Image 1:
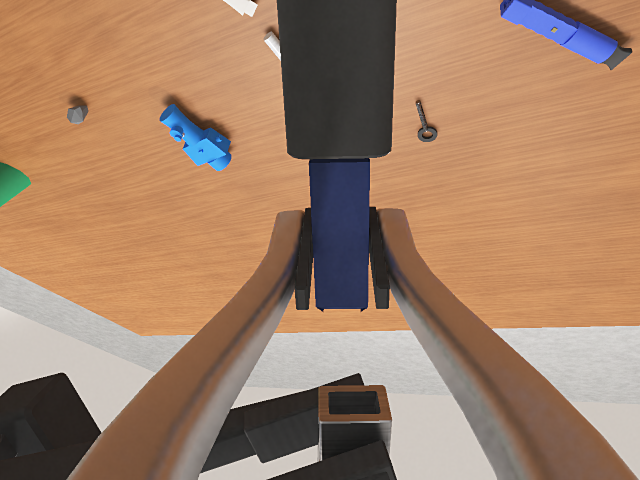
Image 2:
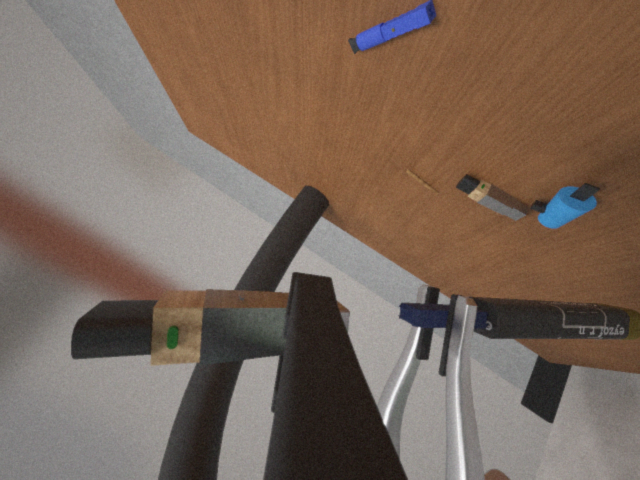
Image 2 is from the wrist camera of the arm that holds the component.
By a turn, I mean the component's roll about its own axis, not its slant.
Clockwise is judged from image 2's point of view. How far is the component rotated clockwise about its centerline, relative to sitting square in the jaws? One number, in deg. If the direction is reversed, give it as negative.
-8
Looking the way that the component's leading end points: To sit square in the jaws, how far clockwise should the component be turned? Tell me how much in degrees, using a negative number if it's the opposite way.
8
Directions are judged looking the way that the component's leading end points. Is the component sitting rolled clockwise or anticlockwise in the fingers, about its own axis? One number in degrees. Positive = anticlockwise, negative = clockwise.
8
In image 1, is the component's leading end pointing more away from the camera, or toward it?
Toward
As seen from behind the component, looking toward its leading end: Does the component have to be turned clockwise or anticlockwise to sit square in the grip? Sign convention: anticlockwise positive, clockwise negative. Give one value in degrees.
-8
